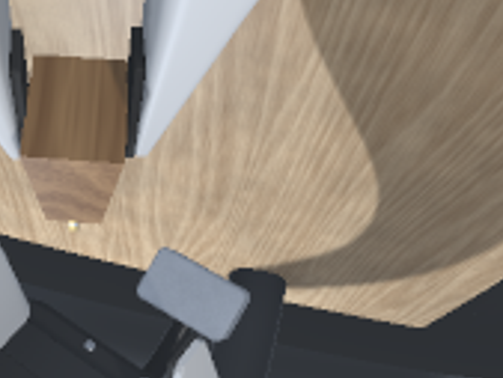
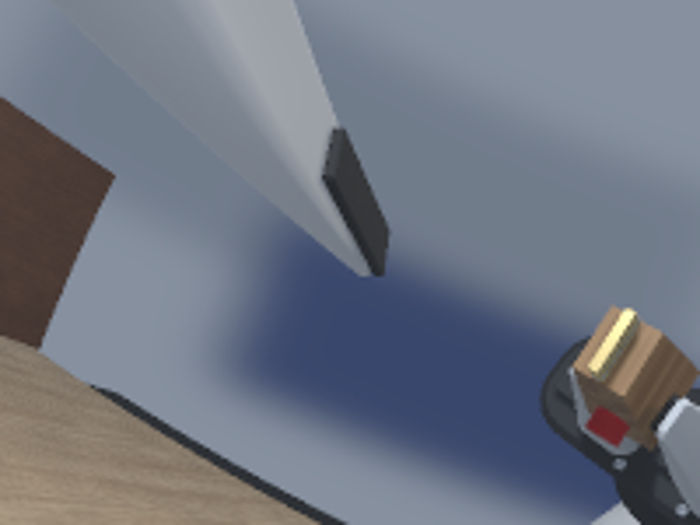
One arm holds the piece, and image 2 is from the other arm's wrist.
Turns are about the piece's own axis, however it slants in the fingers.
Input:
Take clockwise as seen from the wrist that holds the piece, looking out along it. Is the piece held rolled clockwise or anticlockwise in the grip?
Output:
clockwise
